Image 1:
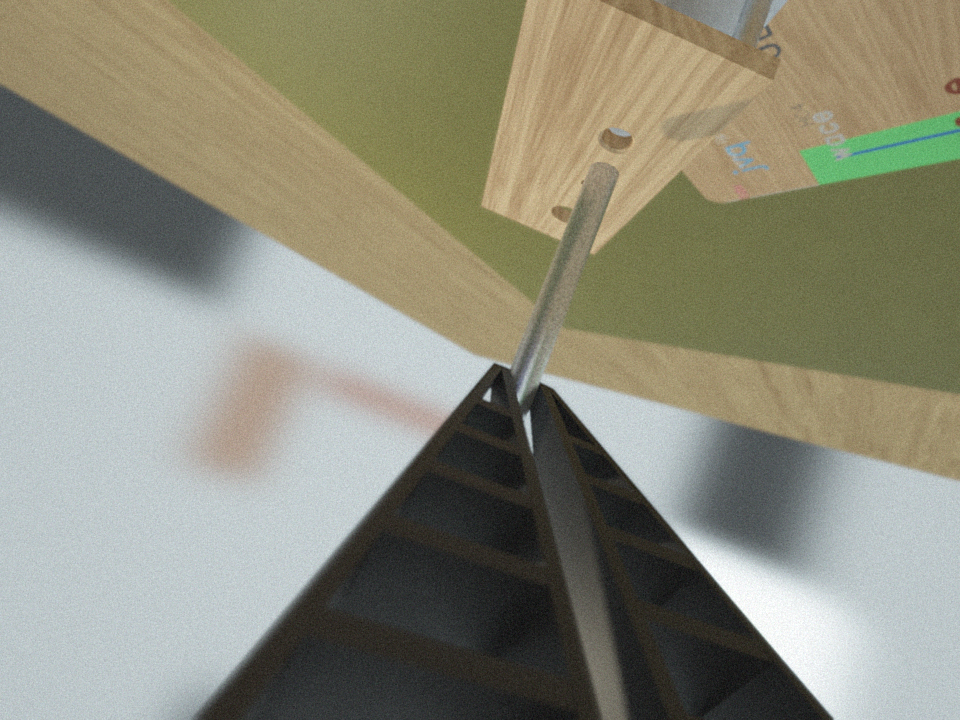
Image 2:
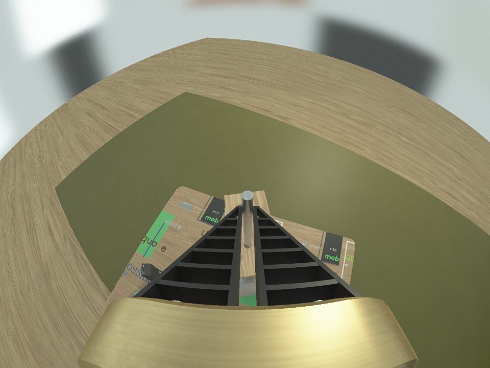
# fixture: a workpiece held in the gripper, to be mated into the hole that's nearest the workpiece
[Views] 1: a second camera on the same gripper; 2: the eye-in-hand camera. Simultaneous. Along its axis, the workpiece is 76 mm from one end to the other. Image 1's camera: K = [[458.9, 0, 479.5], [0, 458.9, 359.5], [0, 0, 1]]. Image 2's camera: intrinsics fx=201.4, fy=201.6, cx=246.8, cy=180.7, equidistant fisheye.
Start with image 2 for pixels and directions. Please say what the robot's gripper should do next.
It's lined up and straight, so guide it straight in.
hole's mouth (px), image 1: [616, 141]
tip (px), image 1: [604, 172]
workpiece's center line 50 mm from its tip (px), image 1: [531, 359]
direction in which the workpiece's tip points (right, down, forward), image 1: [0.37, -0.92, 0.13]
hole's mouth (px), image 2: [247, 244]
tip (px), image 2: [247, 241]
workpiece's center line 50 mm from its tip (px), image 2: [247, 215]
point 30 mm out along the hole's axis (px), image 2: [247, 232]
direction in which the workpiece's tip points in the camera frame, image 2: [0.00, 0.64, 0.77]
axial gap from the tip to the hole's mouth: 8.9 mm
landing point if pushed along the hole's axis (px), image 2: [247, 244]
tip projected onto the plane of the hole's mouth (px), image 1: [616, 141]
